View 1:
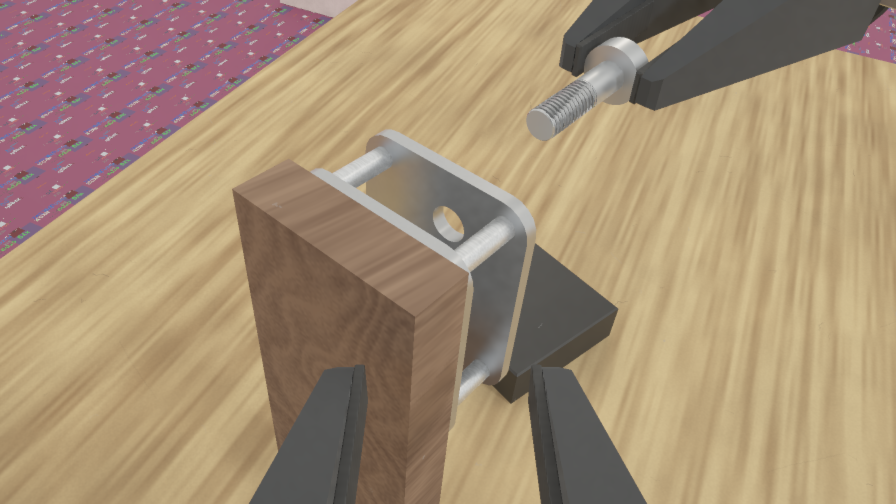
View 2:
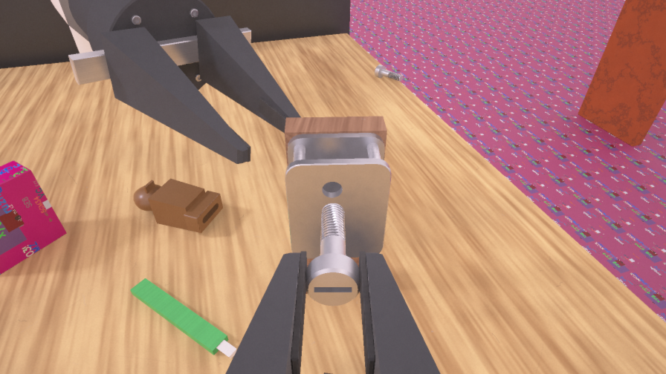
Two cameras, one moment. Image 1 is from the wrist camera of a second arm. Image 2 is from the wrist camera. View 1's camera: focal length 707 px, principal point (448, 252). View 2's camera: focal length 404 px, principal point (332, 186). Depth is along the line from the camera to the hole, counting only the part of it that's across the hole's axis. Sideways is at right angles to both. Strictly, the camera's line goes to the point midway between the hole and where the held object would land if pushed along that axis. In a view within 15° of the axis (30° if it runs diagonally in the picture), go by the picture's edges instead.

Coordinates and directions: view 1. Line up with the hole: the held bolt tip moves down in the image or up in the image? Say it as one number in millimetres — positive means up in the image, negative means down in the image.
-6.0

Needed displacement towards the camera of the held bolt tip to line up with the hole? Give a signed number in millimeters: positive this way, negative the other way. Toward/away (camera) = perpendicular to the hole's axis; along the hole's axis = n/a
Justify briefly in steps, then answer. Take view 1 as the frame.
View 1: leading end at (539, 125), hole at (458, 216)
View 2: leading end at (332, 211), hole at (332, 189)
Let g be the gap along the axis, d the offset away from view 1's camera, and s the offset downward in view 1
s ≈ -6.0 mm
In view 1 it looks 26.3 mm out along the axis: 0.78 g - 0.62 d - 0.02 s = 26.3
In view 2 it looks 7.6 mm out along the axis: 0.62 g + 0.65 d + 0.43 s = 7.6
Solving: g = 26.2 mm, d = -9.3 mm
Final answer: -9.3

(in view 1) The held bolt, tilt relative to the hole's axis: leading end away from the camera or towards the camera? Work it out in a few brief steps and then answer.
Leading end at (539, 125)
30 mm back along its center line: (613, 73)
If it were straight, that would be at (608, 78)
The difference has a component of 7.8 px towards the camera
At about 3.5 px/mm, that's 7.8 / 3.5 = 2.2 mm
Its back end leans asin(2.2 / 30) = 4° that way, so its leading end points away from the camera
Final answer: away
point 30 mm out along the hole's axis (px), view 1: (539, 157)
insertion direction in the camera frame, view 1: [-0.64, 0.49, -0.59]
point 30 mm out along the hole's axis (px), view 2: (335, 242)
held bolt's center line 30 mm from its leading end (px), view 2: (332, 276)
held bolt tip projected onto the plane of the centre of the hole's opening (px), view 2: (330, 167)
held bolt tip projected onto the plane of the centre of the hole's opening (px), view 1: (465, 175)

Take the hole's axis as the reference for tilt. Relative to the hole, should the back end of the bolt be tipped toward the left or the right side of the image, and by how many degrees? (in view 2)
Toward the right side, 2 degrees

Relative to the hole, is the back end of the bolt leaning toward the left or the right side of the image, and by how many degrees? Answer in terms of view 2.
Toward the left side, 2 degrees
